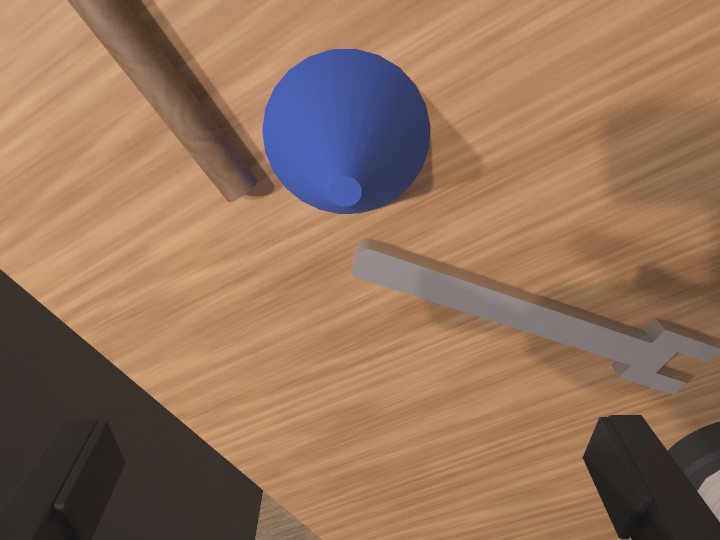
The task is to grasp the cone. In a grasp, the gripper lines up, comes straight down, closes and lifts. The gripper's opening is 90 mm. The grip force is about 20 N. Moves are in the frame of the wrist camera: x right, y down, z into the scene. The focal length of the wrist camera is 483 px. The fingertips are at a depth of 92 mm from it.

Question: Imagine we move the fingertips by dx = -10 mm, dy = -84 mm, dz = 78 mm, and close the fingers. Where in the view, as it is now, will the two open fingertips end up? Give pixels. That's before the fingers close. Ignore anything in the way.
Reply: [202, 123] and [457, 122]

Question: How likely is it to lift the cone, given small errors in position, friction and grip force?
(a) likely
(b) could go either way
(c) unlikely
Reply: c

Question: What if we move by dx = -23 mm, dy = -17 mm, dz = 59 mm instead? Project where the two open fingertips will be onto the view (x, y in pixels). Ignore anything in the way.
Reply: [139, 320] and [427, 317]

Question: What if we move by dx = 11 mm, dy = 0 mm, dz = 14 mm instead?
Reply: [202, 418] and [610, 414]

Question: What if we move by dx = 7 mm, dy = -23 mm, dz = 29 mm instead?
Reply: [204, 308] and [563, 306]

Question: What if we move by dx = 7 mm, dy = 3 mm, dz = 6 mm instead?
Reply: [164, 446] and [608, 441]

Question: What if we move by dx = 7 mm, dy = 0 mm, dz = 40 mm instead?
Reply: [217, 389] and [546, 386]
